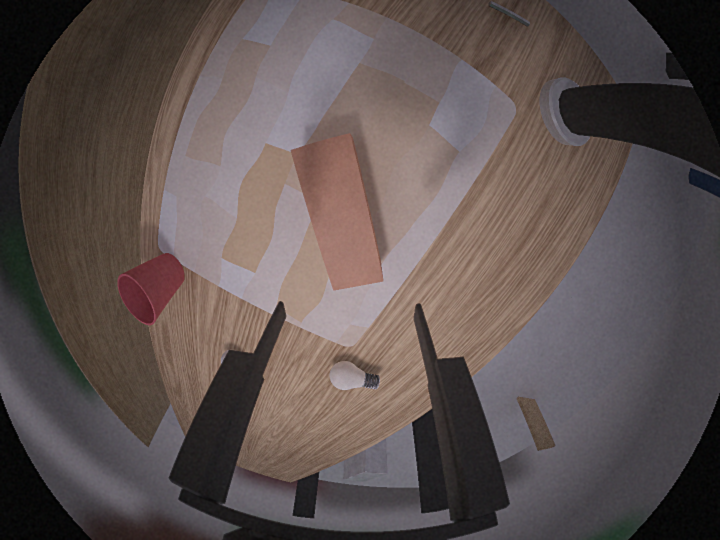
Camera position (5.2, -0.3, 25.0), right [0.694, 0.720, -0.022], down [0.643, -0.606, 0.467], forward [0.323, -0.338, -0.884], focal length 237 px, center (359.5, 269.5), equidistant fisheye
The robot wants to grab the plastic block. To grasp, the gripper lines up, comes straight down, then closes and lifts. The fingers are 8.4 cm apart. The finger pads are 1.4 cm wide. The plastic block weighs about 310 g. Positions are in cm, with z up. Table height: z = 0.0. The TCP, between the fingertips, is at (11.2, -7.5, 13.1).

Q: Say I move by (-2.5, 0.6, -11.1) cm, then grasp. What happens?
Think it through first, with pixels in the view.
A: Open fingertips: (302, 225) and (383, 225)
Their height above the table: 2.0 cm
Way in: clear.
The fingers overlap it by 2.4 cm from their tips.
Width at the pads: 5.6 cm
Once gripped, the pads press on it about 10° from head-on.
Weight: about 310 g
Center of mass: (342, 213), 1.4 cm horizontally from the middle of where it's gripped
The pads can hold that.
Answer: It's held firmly, and lifts cleanly.

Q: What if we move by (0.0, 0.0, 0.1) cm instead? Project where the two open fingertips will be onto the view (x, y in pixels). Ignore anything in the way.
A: (285, 310) and (414, 312)

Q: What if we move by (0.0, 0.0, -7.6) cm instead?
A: (309, 259) and (399, 260)

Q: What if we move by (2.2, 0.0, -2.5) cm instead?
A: (316, 306) and (425, 307)

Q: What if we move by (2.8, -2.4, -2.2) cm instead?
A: (303, 328) and (405, 330)

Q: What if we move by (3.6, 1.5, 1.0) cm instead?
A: (338, 339) and (463, 336)

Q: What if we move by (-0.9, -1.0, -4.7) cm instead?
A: (286, 275) and (387, 276)

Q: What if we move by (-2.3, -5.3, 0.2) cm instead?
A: (225, 327) and (331, 335)

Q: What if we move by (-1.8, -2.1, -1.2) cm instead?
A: (255, 299) and (371, 303)
